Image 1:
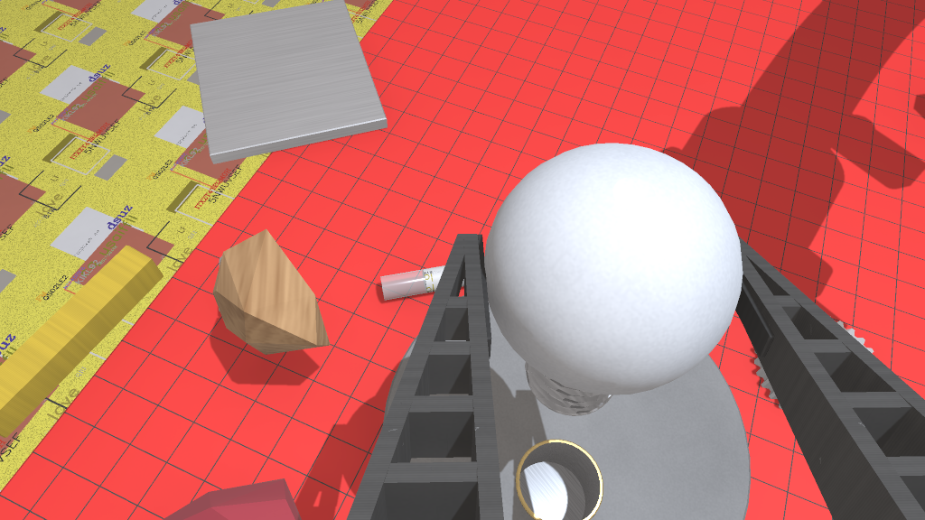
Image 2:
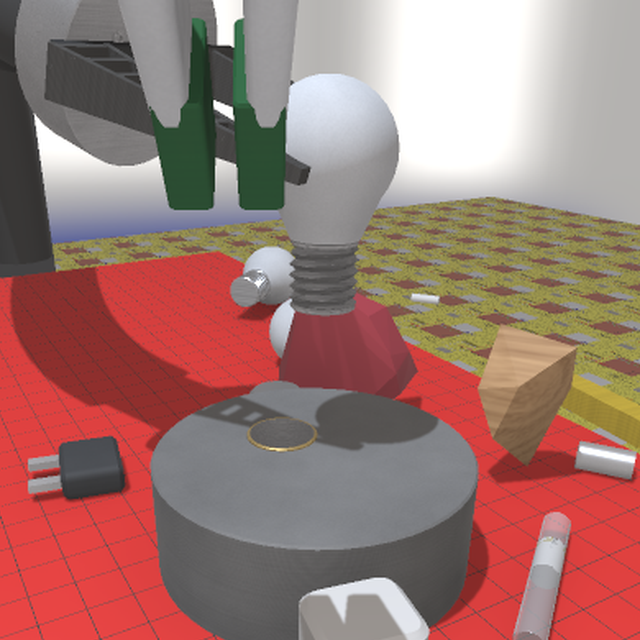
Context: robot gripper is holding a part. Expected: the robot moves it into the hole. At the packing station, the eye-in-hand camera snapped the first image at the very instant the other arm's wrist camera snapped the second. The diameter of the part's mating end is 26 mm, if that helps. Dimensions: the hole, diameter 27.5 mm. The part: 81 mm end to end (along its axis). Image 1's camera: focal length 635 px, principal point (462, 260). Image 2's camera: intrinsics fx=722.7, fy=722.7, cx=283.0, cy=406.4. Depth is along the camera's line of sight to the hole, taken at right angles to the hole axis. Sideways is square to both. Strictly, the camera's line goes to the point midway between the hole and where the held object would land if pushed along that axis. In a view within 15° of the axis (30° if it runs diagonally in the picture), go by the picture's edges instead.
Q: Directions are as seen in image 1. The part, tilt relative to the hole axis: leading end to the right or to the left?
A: right
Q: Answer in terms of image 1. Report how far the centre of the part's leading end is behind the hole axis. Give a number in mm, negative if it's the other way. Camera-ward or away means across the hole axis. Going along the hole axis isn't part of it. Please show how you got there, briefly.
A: Image 1: leading end at (570, 372), hole at (559, 482)
Image 2: leading end at (322, 307), hole at (282, 432)
Let g be the gap along the axis, d the offset away from image 1's camera, and s the offset to the right in image 1
s ≈ -12.8 mm
In image 1 it looks 25.6 mm out along the axis: 0.28 g + 0.95 d + 0.09 s = 25.6
In image 2 it looks 47.8 mm out along the axis: 0.89 g - 0.43 d - 0.15 s = 47.8
Solving: g = 57.0 mm, d = 11.3 mm
Answer: 11.3
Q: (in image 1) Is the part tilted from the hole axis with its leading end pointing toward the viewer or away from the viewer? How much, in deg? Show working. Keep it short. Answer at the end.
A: If it were straight, the part would be seen about 25° from end-on
It's seen about 23° from end-on
Its tail end leans 25 - 23 = 2° toward the viewer, so its leading end points away from the viewer
Answer: 2° away
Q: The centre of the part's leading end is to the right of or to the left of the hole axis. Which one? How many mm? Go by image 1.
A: 12.8 mm left
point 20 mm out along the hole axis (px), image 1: (570, 467)
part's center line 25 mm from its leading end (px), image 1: (584, 334)
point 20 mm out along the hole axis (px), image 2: (281, 389)
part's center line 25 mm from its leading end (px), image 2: (324, 241)
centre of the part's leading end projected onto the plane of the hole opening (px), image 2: (320, 439)
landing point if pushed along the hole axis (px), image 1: (542, 434)
